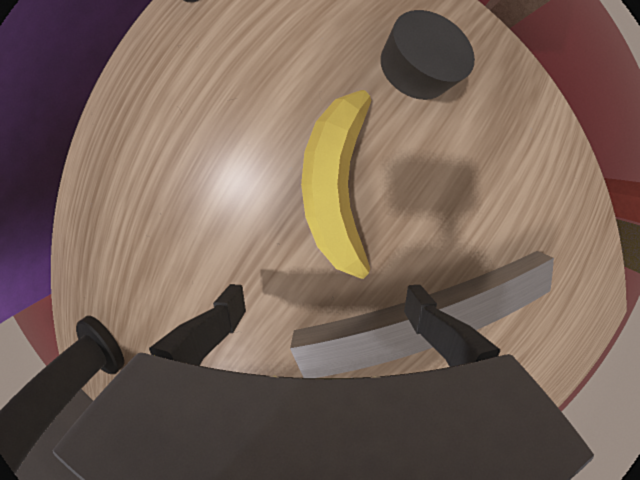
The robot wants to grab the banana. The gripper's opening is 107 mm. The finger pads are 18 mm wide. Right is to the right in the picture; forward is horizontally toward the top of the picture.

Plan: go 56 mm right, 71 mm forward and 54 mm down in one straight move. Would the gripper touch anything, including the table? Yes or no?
Yes
